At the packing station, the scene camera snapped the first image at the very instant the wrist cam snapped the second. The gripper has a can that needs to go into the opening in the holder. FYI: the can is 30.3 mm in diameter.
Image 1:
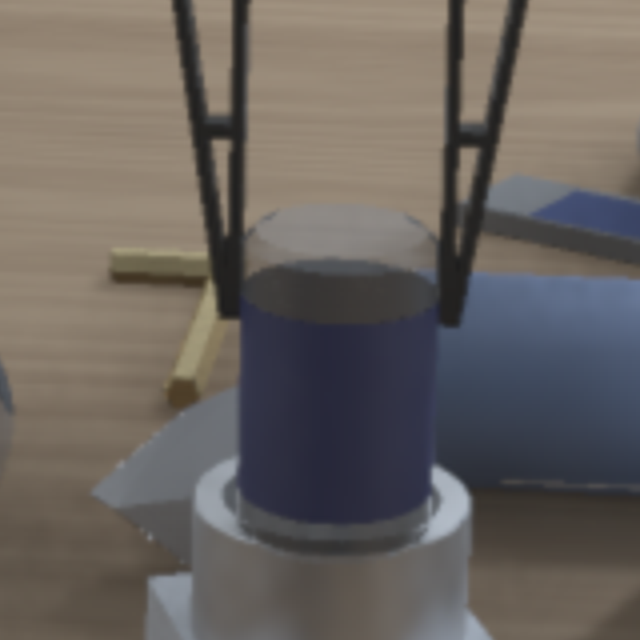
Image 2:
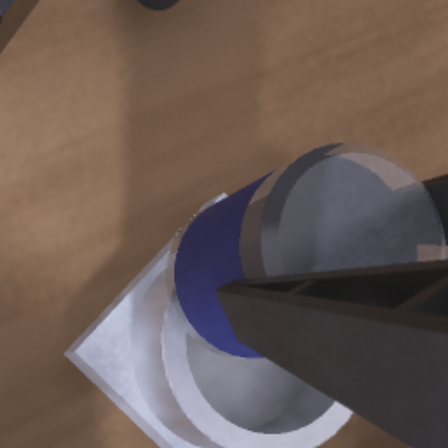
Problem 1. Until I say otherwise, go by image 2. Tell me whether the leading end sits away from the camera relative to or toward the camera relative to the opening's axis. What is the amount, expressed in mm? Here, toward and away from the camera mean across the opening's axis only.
toward, 4.3 mm
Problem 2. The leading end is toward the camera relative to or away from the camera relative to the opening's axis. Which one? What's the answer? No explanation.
toward
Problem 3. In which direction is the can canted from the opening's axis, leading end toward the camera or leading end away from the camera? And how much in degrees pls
0 deg
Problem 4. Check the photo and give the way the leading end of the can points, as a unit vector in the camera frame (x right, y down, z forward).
[-0.31, 0.13, 0.94]
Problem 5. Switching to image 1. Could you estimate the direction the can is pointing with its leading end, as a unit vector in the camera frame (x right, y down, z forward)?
[-0.02, 0.97, 0.24]
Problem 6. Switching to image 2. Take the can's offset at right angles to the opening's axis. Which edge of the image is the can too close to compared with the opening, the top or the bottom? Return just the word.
top
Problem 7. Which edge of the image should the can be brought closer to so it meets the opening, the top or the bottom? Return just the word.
bottom
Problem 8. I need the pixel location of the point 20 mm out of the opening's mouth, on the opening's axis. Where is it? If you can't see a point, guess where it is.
[318, 336]
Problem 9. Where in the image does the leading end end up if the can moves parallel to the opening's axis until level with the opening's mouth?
[237, 280]
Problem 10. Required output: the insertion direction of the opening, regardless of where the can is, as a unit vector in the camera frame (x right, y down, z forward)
[-0.31, 0.13, 0.94]
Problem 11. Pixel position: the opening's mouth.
[271, 342]
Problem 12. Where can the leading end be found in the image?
[237, 280]
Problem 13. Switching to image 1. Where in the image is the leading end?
[333, 529]
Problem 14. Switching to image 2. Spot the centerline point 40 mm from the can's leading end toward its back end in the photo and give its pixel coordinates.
[333, 251]
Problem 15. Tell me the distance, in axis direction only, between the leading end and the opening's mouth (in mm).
0.1 mm
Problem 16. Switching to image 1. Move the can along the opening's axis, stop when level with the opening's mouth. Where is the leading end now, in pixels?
[333, 530]
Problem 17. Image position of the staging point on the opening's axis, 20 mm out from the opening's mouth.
[335, 378]
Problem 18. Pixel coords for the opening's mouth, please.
[331, 496]
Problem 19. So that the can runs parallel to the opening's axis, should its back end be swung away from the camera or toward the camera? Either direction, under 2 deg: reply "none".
none
